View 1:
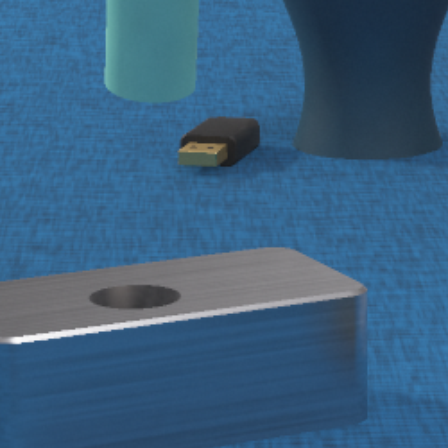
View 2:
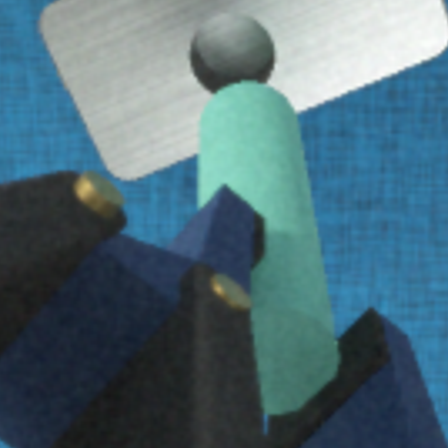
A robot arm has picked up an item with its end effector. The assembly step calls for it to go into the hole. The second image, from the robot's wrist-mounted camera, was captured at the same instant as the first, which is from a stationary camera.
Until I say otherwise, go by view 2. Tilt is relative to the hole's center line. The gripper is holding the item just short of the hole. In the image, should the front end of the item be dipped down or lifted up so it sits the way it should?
down
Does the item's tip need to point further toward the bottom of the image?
Yes
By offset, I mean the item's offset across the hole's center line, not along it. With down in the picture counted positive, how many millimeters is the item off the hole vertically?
5.5 mm
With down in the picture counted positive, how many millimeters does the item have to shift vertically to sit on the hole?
-5.5 mm
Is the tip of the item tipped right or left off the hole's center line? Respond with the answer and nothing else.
Left
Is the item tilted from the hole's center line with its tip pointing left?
Yes
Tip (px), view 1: x=150, y=83
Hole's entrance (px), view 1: x=135, y=296
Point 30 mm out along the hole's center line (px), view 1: x=130, y=156
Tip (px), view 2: x=248, y=128
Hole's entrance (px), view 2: x=232, y=56
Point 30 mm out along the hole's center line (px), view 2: x=227, y=81
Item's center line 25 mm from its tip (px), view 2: x=254, y=196
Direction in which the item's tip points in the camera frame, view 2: [-0.06, -0.57, 0.82]
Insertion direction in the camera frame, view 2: [0.00, -0.36, 0.93]
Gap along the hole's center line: 4.60 cm
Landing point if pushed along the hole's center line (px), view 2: x=252, y=81
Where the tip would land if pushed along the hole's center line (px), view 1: x=156, y=303
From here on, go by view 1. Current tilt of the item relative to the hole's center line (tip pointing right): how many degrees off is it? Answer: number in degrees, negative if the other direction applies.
-3
